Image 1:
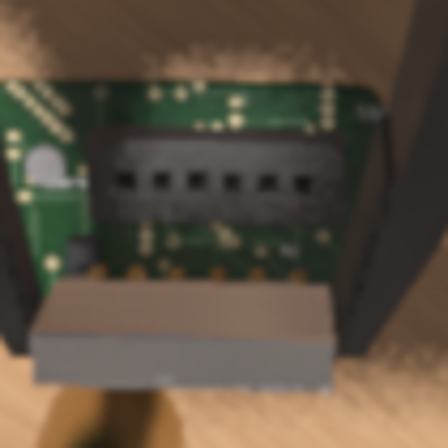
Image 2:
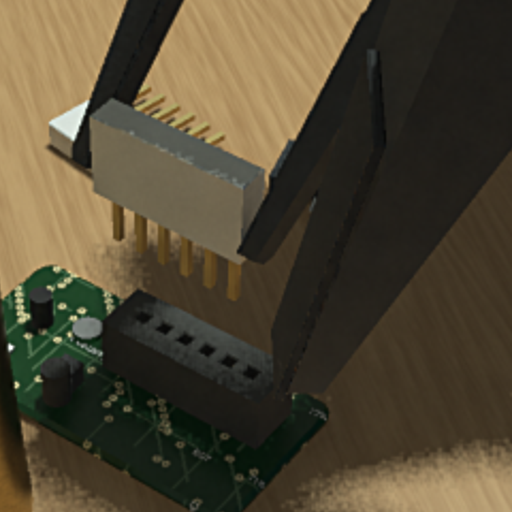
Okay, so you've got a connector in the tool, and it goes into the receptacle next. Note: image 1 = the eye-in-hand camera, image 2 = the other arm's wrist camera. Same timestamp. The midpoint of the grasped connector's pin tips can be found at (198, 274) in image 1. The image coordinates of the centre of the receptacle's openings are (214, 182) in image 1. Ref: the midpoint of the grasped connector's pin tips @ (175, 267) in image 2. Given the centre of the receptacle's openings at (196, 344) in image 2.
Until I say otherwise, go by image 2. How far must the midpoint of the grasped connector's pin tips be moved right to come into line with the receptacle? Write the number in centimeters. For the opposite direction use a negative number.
+0.4
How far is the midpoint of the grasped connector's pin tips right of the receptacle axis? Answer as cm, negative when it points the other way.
-0.4
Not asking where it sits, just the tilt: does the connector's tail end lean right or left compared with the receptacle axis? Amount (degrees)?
0°
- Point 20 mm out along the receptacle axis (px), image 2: (198, 265)
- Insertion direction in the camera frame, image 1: [0.09, -0.40, 0.91]
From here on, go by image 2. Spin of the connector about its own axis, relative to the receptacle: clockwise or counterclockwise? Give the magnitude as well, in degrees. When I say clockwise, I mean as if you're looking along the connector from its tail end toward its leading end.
0°
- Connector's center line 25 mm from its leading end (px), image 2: (175, 158)
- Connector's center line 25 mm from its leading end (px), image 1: (183, 350)
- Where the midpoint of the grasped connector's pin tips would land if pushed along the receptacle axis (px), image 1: (211, 226)
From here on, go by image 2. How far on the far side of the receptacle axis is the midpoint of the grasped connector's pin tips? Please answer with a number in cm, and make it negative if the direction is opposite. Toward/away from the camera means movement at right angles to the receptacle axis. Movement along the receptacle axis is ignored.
-0.5
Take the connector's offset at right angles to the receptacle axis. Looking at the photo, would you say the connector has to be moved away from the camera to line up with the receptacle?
Yes
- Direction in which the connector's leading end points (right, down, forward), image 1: [0.07, -0.43, 0.90]
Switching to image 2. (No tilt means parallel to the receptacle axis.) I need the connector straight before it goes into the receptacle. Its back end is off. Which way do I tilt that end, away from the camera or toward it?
Away from the camera.
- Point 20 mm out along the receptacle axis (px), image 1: (204, 215)
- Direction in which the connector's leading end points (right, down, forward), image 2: [0.06, 0.63, 0.78]
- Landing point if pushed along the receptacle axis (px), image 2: (174, 362)
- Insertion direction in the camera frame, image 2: [0.05, 0.66, 0.75]
